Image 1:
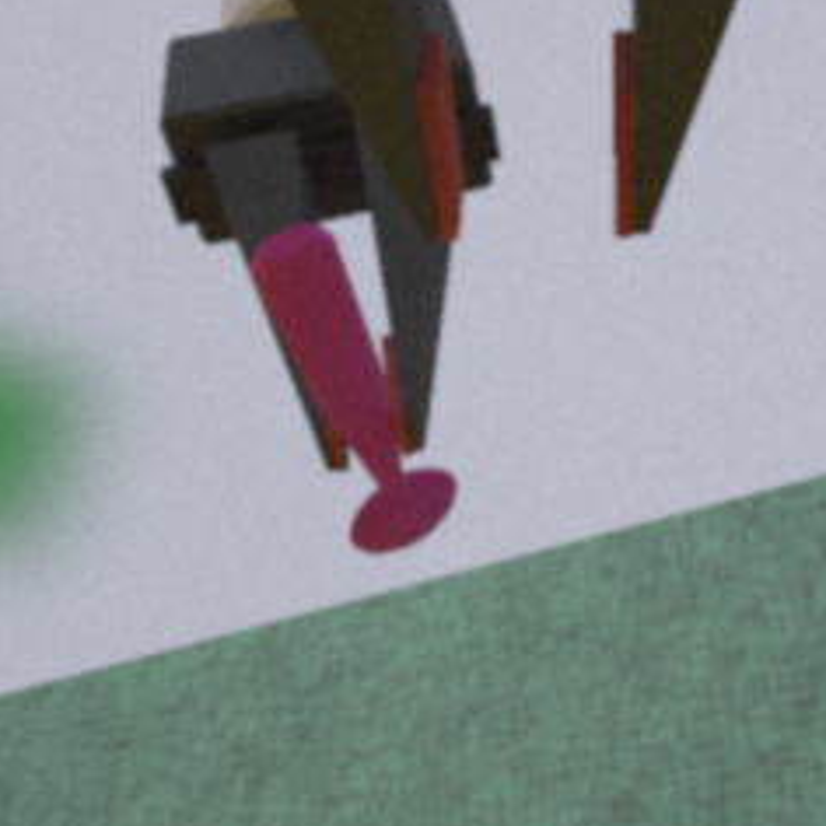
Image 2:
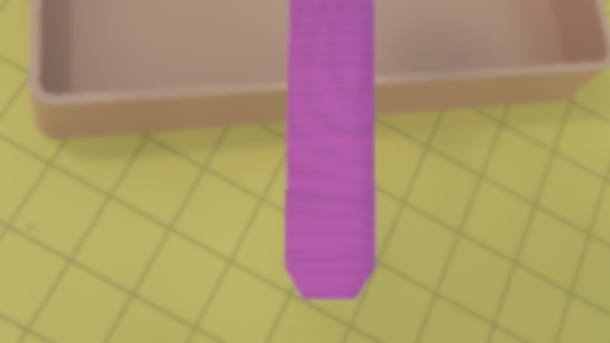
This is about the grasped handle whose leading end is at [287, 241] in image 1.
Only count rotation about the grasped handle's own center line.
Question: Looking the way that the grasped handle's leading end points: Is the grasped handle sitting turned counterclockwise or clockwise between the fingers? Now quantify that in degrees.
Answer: clockwise, 18.3°

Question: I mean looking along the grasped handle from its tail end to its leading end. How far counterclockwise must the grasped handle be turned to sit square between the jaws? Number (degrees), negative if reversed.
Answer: 18.3

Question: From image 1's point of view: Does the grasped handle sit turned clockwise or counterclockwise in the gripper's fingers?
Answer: counterclockwise
